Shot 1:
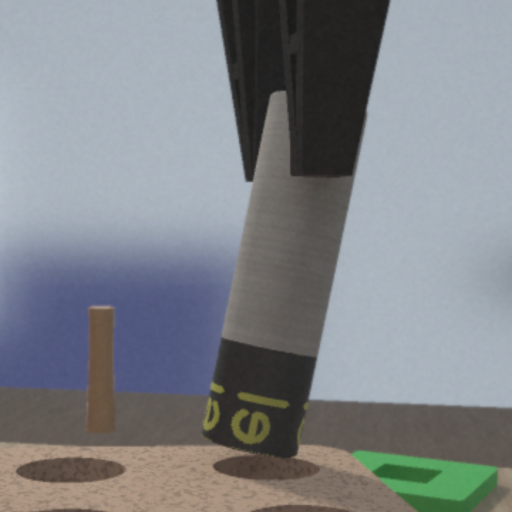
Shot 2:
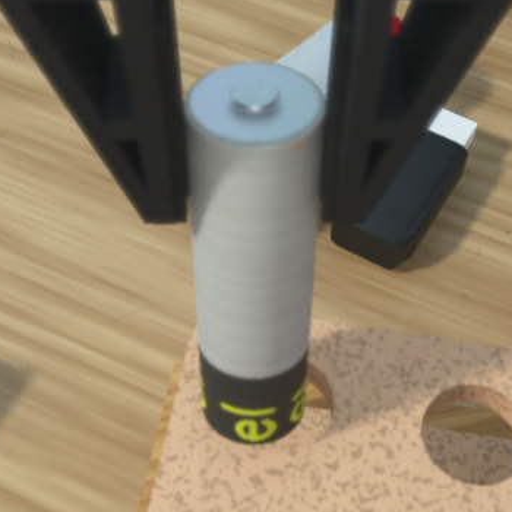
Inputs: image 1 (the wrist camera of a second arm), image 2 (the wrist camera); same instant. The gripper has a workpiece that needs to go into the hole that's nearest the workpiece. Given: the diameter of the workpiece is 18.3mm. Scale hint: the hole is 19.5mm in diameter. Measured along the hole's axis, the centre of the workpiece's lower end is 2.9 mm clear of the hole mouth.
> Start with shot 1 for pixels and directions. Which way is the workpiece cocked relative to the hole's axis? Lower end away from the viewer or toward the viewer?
Toward
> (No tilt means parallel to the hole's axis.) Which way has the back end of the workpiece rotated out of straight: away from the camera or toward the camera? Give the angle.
Away from the camera, 4°
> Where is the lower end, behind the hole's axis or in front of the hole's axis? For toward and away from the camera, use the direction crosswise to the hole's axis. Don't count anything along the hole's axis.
Behind
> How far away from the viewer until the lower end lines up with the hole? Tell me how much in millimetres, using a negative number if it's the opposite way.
-4.0
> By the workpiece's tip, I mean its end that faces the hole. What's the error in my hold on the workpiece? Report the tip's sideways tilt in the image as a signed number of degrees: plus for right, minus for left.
-11°
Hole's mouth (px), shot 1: (266, 467)
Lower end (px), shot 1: (248, 446)
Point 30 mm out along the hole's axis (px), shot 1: (269, 303)
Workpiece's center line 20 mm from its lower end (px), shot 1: (270, 341)
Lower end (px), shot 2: (253, 403)
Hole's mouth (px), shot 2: (280, 402)
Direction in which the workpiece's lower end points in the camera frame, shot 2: [0.00, 0.65, 0.76]
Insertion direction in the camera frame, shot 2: [0.00, 0.49, 0.87]
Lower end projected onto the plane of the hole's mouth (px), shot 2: (253, 410)
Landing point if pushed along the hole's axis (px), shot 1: (248, 461)
